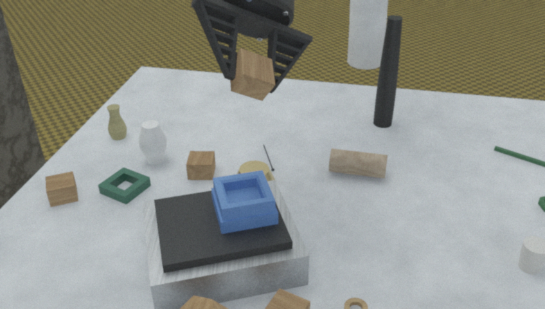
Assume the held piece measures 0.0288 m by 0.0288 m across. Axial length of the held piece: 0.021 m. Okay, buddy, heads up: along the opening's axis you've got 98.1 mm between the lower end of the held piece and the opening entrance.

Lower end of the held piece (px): [245, 83]
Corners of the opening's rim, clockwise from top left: [222, 181], [256, 176], [264, 196], [229, 202]
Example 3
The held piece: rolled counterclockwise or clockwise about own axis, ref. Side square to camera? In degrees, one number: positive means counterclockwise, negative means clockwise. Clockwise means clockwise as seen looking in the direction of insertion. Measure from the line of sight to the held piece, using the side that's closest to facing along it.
29
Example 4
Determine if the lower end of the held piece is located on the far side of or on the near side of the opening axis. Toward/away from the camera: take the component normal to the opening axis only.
Far side
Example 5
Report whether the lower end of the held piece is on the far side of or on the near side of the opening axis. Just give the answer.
Far side
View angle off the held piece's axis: 52 deg
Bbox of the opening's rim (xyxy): [222, 176, 264, 202]
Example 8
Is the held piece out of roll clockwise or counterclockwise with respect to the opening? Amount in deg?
4 deg clockwise
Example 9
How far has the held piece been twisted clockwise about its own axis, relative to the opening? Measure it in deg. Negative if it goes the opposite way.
4
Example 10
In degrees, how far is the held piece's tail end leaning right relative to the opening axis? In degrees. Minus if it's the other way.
29
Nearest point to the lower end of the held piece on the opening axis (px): [238, 90]
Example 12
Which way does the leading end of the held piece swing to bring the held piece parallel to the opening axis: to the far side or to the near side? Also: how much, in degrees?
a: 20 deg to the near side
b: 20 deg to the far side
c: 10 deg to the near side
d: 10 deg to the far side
a
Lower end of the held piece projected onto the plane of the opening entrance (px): [249, 180]
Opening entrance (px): [243, 188]
